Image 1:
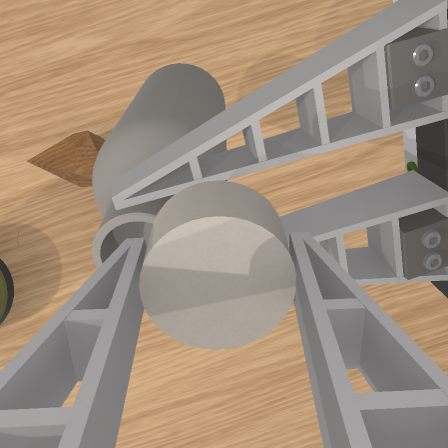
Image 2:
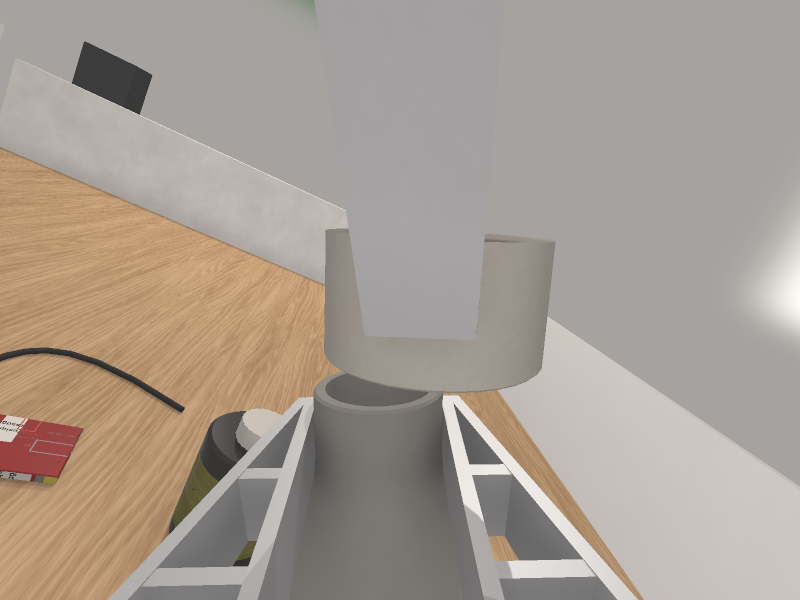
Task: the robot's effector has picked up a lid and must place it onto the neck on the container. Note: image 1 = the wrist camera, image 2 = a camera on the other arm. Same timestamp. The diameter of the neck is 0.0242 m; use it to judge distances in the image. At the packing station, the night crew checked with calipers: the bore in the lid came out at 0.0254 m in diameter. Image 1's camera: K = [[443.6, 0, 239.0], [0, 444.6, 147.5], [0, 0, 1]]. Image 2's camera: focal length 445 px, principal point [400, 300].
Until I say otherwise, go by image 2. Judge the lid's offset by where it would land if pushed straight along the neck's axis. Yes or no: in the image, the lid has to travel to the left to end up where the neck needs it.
Yes
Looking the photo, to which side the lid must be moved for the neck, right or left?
Left
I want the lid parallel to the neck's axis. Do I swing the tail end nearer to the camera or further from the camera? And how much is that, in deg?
1 degree further
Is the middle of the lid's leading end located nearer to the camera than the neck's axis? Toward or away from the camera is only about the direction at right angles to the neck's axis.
Yes
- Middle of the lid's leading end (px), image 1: [217, 241]
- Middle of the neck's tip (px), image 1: [140, 255]
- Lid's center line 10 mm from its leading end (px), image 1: [218, 268]
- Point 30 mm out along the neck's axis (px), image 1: [113, 350]
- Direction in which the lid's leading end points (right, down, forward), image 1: [-0.06, -0.33, 0.94]
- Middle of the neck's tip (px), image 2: [378, 385]
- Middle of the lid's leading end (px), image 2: [431, 352]
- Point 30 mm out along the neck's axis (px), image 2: [376, 223]
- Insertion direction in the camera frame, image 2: [0.00, 0.99, 0.16]
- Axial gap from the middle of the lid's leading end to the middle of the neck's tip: 0.0127 m
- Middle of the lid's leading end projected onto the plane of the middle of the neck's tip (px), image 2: [430, 439]
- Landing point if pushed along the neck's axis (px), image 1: [218, 211]
